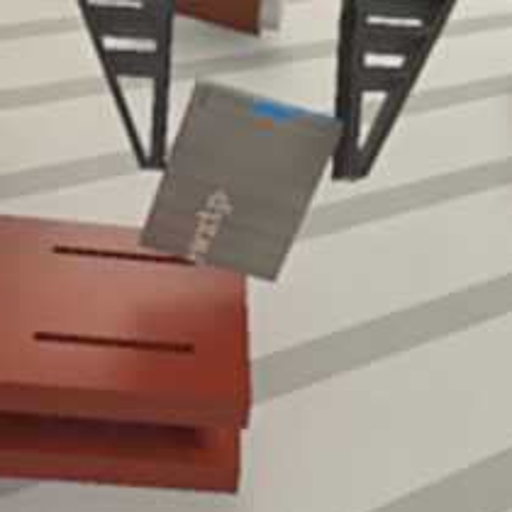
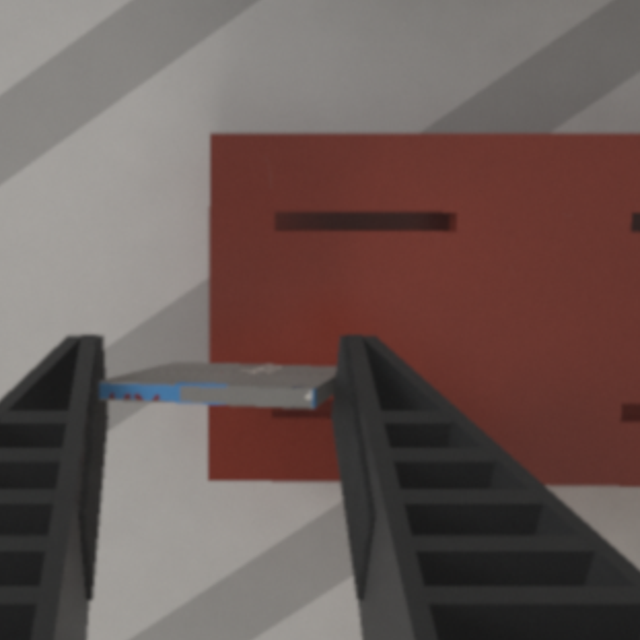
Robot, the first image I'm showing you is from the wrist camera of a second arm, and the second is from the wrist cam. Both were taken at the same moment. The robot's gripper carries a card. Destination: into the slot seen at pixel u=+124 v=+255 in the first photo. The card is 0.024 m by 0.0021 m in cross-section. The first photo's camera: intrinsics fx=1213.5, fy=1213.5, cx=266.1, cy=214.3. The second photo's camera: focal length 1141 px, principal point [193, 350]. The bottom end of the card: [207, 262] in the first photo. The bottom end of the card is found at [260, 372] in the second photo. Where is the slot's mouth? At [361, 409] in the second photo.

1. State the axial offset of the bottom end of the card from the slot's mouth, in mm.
3.7 mm
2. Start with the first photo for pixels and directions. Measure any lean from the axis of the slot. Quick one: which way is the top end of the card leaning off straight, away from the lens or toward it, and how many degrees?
Toward the lens, 4°
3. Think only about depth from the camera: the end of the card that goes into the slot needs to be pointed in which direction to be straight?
Toward the camera
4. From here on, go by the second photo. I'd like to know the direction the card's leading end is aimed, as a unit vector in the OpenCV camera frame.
[0.25, -0.06, 0.97]
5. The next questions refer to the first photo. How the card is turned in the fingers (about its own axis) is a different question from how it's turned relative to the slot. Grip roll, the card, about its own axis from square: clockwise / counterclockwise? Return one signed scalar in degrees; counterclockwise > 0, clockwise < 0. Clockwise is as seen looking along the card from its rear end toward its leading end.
-1
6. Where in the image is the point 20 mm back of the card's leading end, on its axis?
[246, 164]
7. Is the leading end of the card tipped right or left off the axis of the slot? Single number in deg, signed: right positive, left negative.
-12
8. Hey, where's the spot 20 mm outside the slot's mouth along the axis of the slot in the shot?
[133, 152]
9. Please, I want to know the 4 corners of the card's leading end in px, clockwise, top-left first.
[138, 239], [274, 276], [274, 284], [137, 246]
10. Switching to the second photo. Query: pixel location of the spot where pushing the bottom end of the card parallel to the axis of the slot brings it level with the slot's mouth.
[260, 368]
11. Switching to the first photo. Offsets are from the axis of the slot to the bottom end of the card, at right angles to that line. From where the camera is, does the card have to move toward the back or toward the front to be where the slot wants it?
back
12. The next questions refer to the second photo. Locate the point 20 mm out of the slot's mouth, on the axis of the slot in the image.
[377, 439]
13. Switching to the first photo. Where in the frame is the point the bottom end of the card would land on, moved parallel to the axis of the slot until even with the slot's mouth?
[204, 280]
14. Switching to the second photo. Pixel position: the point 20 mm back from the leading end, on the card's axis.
[227, 384]
